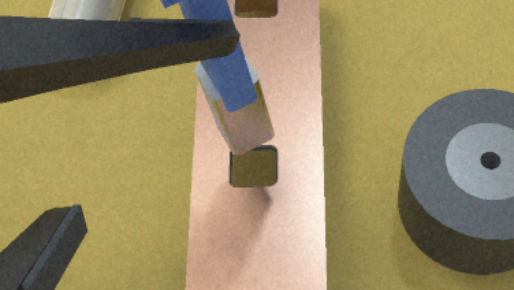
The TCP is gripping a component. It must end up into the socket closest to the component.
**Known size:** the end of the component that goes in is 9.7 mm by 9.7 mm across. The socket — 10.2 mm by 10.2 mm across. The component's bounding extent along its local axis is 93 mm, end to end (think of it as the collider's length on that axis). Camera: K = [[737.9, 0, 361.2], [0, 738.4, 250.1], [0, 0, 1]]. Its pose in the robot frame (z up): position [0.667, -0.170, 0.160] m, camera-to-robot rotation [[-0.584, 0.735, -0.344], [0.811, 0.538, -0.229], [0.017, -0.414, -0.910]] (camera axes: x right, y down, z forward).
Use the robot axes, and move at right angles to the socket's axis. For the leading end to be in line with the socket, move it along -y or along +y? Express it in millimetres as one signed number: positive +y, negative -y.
0.1
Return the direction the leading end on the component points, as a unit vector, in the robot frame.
[-0.02, 0.07, -1.00]
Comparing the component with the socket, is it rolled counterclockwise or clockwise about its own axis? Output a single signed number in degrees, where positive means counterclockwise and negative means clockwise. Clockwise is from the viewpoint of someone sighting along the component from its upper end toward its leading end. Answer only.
27
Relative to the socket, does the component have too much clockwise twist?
No.
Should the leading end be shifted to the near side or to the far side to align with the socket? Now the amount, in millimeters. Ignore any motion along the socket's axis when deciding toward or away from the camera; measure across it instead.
near side, 0.2 mm
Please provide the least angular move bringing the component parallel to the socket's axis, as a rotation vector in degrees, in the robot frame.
[-4, -1, 0]
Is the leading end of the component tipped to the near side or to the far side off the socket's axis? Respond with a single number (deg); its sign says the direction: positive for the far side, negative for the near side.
-2
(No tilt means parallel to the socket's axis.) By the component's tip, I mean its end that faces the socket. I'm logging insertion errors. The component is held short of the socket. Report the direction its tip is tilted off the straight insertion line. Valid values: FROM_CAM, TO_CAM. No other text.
TO_CAM
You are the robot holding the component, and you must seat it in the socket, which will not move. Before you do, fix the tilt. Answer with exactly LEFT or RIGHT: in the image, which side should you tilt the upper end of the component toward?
RIGHT
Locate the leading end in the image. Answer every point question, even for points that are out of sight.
(246, 131)
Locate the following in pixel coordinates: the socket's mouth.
(253, 165)
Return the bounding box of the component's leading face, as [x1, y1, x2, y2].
[217, 107, 275, 157]
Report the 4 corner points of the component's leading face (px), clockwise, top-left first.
(217, 125), (256, 107), (275, 137), (235, 157)
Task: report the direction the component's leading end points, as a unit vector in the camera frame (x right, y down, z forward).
[0.06, 0.43, 0.90]
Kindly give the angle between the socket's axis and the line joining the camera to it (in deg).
32°
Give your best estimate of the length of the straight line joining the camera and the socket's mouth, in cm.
17.0 cm
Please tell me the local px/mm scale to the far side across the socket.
3.8
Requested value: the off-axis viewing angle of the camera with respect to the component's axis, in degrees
37°
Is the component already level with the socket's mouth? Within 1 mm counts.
no
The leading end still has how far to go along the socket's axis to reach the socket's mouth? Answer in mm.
13.5 mm
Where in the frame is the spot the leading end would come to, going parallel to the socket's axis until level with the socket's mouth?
(253, 165)
